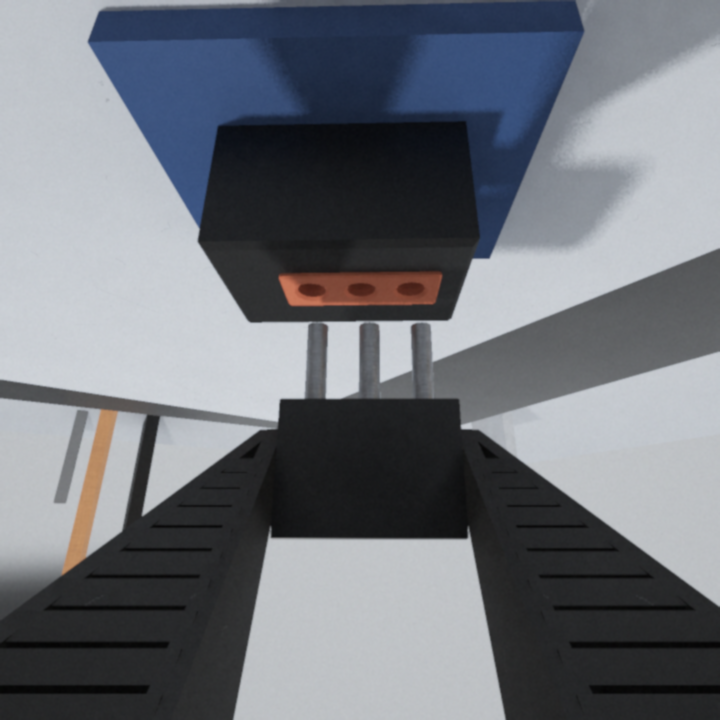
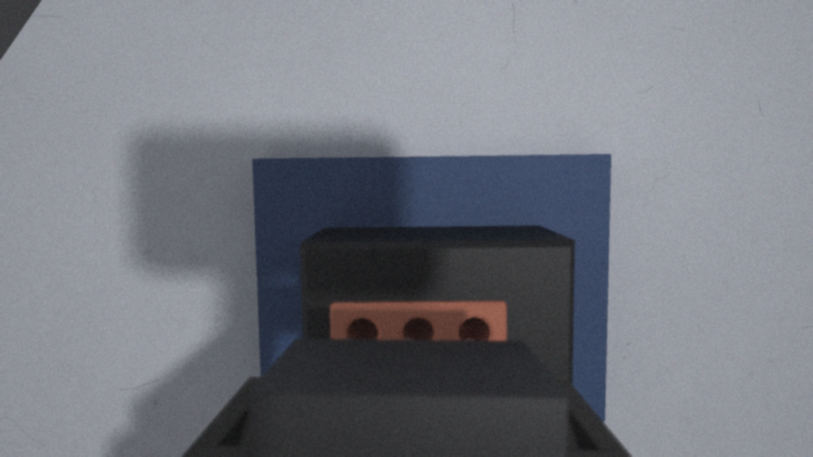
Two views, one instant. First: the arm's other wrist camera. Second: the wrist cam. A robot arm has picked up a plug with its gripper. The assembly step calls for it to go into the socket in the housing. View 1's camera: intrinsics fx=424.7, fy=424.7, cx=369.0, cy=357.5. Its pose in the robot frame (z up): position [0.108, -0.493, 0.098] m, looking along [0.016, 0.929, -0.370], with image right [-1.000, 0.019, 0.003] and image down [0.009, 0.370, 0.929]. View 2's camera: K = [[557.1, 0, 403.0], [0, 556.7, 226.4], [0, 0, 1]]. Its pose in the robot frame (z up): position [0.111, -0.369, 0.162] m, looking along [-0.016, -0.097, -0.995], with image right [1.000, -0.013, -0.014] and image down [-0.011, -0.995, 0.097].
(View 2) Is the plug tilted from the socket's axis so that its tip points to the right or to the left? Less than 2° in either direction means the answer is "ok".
ok
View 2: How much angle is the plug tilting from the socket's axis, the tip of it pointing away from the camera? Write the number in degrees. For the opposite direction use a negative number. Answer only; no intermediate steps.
4
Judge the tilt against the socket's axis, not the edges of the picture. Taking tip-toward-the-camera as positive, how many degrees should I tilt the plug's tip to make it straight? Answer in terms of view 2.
4 degrees
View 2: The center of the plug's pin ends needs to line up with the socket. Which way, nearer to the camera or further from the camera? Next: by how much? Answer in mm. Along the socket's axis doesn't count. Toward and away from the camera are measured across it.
nearer, 0.4 mm
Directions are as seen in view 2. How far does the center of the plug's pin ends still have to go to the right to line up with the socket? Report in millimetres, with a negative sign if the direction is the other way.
2.0
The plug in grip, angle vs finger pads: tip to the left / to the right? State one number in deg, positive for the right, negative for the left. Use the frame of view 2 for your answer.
0
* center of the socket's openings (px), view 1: [361, 292]
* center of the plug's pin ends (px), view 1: [369, 326]
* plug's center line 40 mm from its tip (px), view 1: [369, 507]
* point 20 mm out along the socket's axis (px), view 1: [360, 369]
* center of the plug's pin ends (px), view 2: [408, 349]
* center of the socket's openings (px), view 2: [418, 334]
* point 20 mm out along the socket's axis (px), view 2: [419, 366]
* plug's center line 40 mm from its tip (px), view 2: [408, 430]
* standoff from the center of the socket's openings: 9.4 mm
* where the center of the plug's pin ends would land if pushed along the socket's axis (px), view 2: [409, 335]
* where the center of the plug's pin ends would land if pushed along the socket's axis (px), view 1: [369, 291]
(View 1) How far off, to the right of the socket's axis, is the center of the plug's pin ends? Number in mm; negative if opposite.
2.0
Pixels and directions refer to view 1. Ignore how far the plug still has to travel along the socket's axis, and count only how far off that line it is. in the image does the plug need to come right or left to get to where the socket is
left
